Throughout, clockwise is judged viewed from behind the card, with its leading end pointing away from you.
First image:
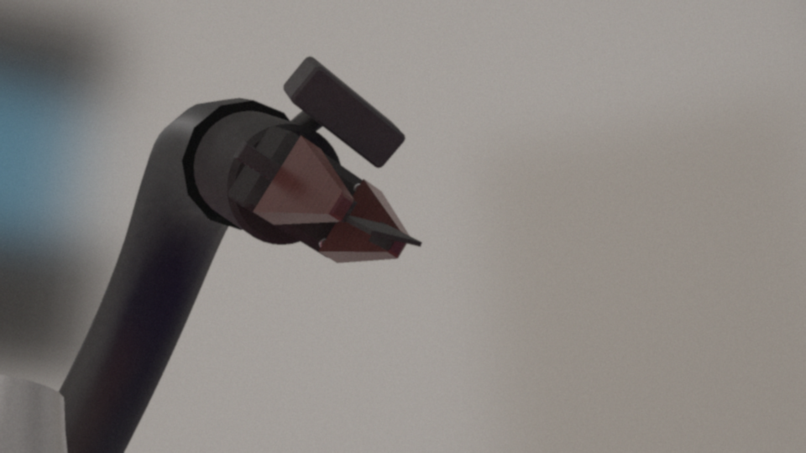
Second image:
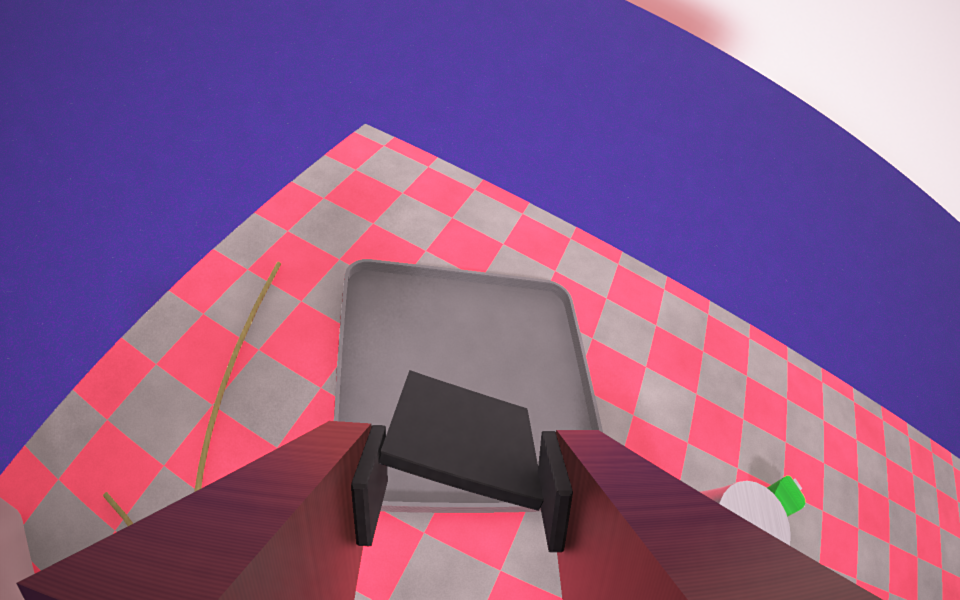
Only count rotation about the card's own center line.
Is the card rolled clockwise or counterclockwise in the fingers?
clockwise
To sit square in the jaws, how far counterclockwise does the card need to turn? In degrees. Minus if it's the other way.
17
